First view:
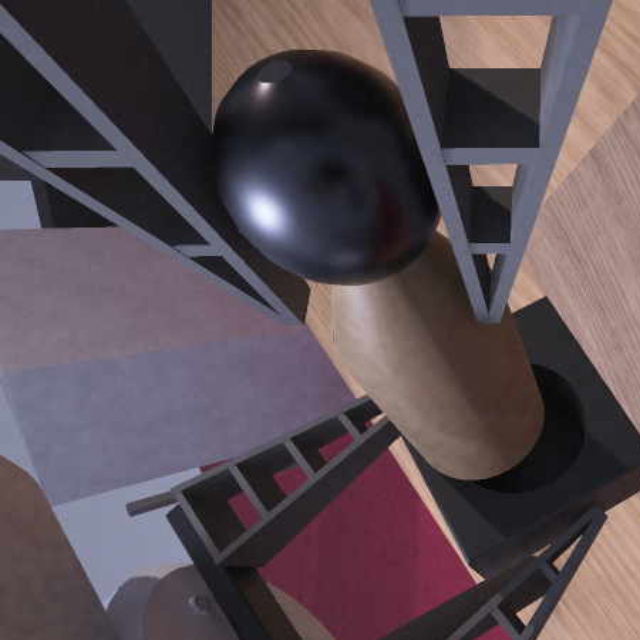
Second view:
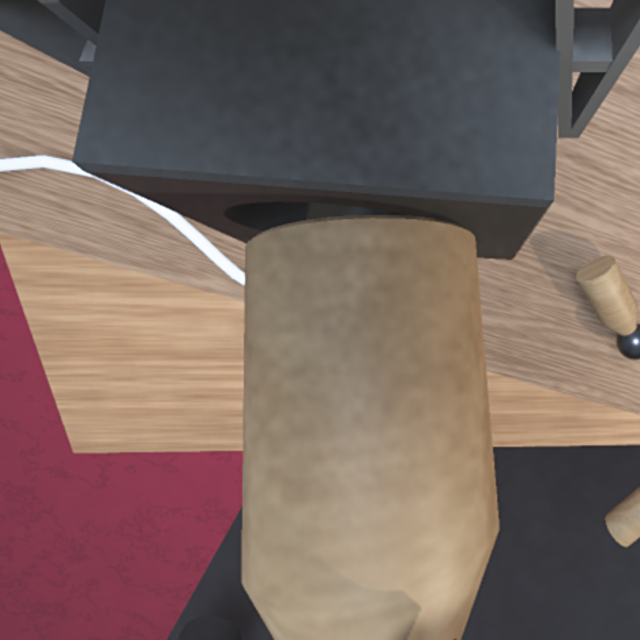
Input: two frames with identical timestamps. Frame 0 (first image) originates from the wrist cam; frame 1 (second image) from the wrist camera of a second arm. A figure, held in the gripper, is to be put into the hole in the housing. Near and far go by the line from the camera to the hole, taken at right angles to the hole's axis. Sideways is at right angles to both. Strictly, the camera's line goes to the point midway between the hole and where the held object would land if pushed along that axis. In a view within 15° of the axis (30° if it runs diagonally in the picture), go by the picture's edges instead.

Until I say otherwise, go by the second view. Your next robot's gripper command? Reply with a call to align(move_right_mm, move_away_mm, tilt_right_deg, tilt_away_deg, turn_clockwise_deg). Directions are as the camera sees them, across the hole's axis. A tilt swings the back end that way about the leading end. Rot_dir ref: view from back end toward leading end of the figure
align(-2.4, 6.4, -7, 5, 0)
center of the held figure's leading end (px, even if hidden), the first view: (480, 419)
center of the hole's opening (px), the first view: (515, 424)
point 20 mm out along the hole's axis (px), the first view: (504, 382)
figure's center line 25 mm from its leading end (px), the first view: (438, 349)
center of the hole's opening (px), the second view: (349, 228)
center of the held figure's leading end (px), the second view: (367, 243)
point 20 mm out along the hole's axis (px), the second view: (332, 383)
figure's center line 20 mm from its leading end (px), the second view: (374, 411)
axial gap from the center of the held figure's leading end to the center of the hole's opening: 3 mm
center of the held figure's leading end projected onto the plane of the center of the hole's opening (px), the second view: (369, 221)
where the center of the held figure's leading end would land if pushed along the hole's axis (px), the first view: (482, 424)
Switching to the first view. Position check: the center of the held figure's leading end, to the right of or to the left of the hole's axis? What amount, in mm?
6 mm left
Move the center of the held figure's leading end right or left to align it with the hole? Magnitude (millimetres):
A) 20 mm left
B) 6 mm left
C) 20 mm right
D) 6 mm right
D
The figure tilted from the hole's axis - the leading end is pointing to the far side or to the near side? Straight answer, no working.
near side
